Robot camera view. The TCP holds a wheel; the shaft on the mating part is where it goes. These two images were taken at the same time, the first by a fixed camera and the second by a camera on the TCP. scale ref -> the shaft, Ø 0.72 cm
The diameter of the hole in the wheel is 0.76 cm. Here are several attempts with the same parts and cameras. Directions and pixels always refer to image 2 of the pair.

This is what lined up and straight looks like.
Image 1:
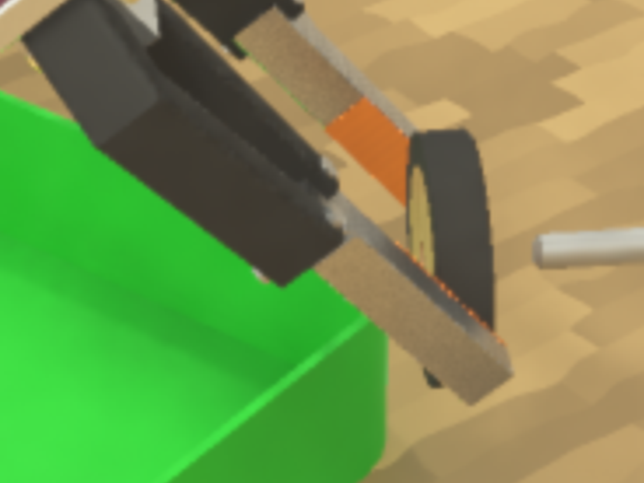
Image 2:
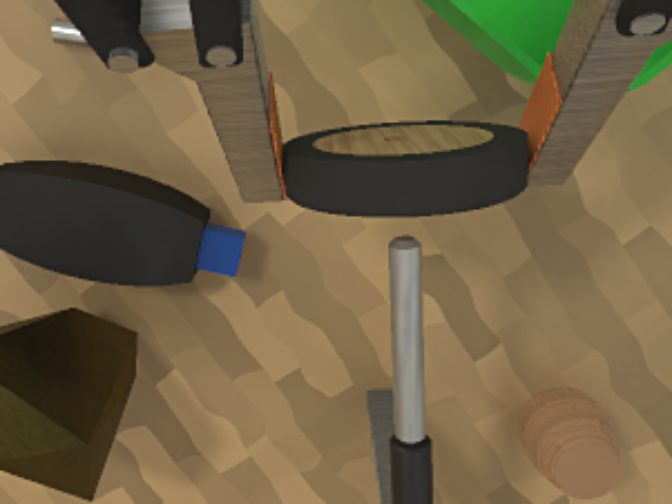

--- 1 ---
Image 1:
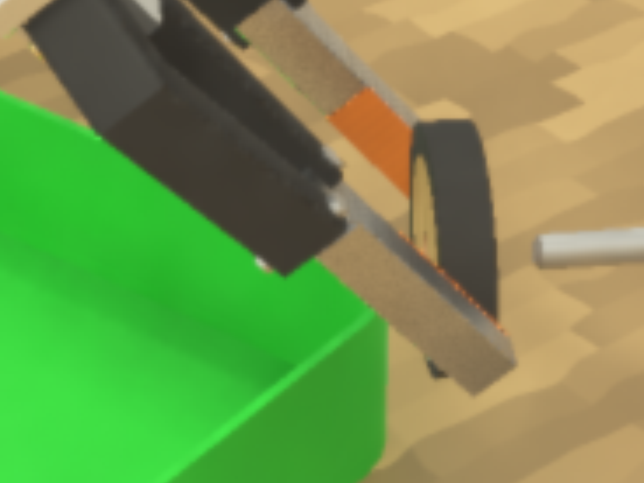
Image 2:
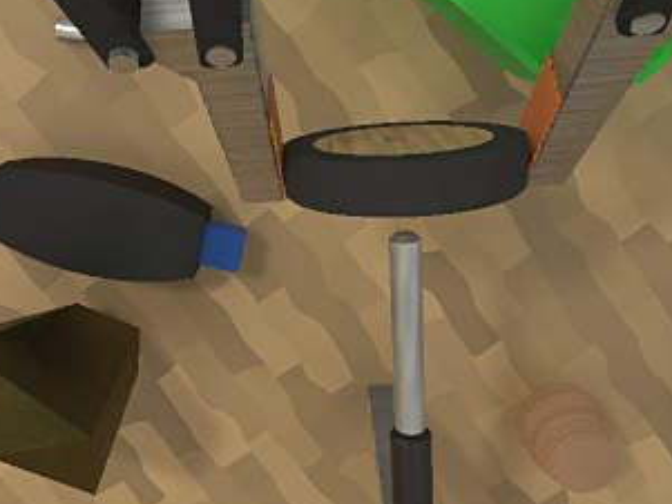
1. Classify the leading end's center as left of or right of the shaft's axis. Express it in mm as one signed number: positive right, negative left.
0

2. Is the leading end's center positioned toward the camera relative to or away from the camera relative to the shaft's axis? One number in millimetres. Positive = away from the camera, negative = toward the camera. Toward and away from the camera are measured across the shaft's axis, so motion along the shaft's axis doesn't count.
-3

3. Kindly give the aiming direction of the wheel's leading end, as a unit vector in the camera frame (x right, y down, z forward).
[0.08, 0.96, 0.26]

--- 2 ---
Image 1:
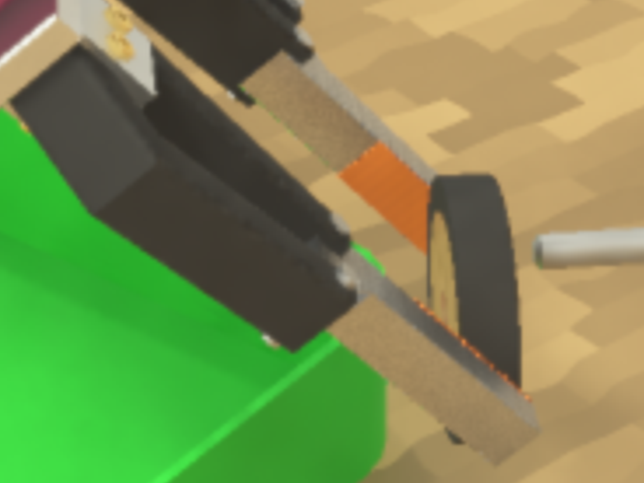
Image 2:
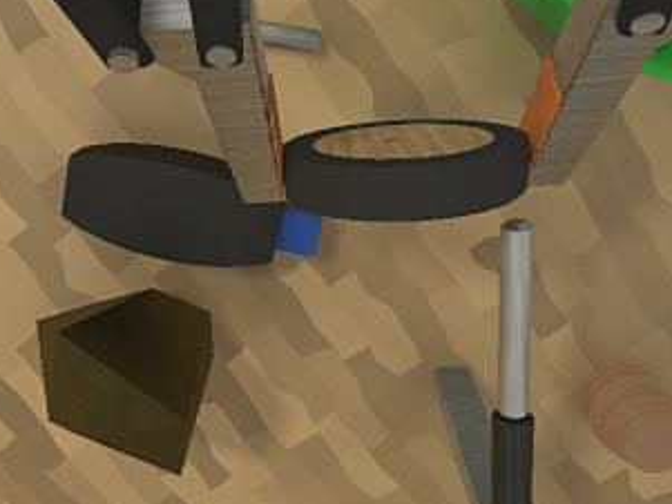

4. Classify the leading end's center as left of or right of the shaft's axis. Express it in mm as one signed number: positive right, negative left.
-24

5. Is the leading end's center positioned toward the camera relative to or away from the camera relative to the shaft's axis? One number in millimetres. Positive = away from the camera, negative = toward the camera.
-11

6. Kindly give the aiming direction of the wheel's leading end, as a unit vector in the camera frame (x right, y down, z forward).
[0.08, 0.95, 0.29]

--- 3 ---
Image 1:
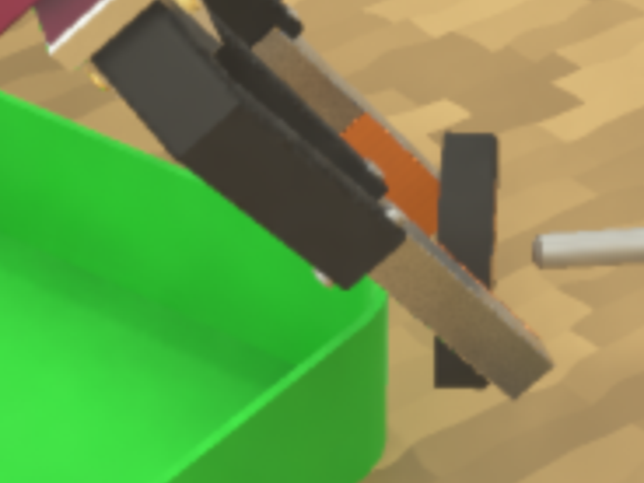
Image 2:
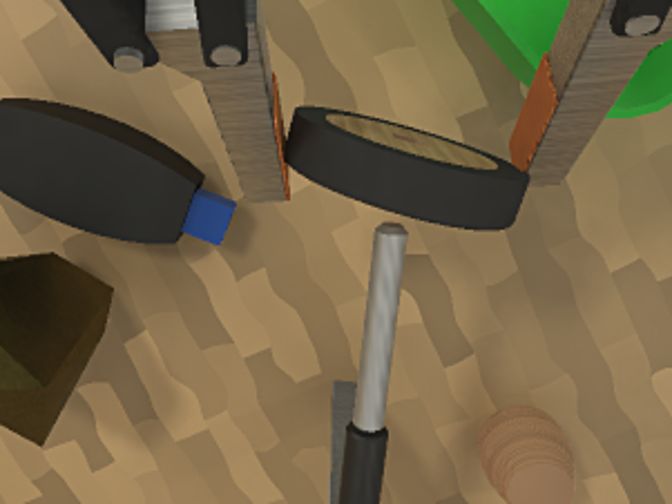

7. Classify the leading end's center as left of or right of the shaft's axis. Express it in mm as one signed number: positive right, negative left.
0

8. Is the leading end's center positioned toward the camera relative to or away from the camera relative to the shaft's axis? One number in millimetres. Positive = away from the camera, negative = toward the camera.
2

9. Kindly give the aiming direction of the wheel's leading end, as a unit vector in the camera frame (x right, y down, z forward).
[-0.25, 0.93, 0.28]

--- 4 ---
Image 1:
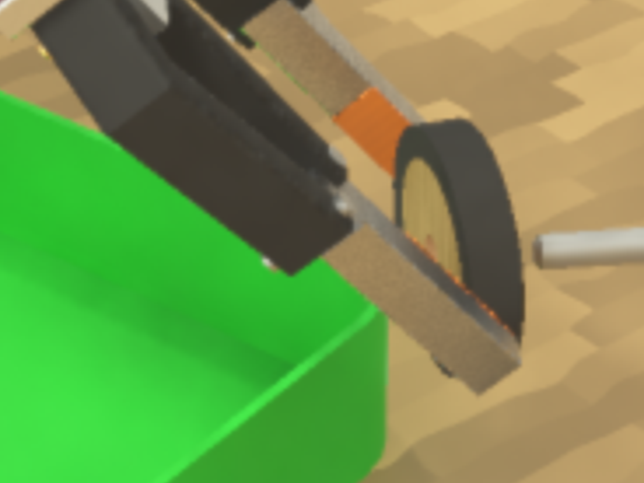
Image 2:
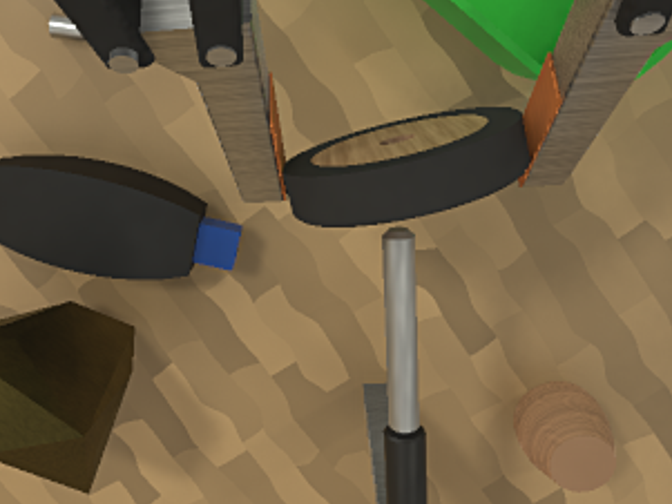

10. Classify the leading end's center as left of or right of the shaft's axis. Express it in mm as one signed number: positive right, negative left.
2

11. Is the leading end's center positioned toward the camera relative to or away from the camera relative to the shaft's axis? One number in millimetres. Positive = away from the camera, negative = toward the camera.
-1

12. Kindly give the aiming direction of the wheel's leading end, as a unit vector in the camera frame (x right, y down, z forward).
[0.25, 0.94, 0.24]
